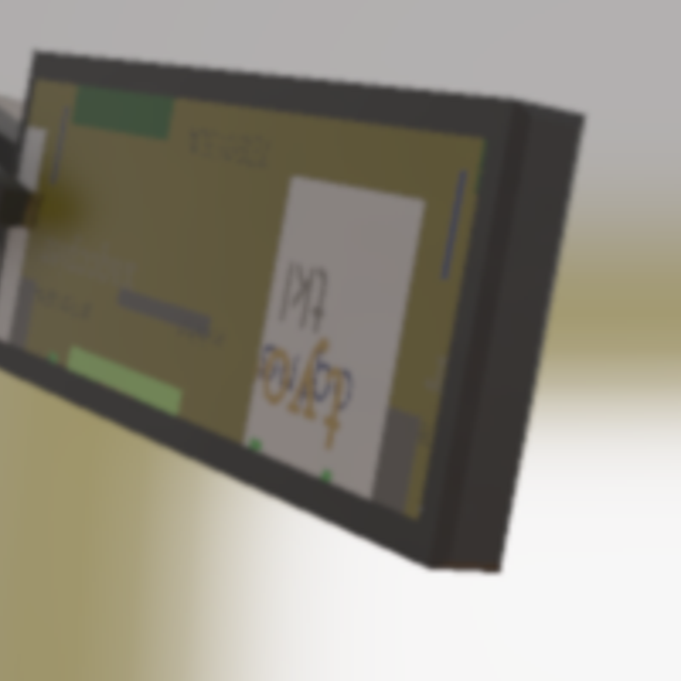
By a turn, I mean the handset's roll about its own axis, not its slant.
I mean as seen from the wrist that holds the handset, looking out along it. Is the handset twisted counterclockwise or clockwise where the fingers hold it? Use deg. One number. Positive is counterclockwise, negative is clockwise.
-4

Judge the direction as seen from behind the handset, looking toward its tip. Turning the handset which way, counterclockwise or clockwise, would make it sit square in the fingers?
counterclockwise

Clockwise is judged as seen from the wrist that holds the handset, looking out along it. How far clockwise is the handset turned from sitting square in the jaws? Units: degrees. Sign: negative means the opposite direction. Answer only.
4
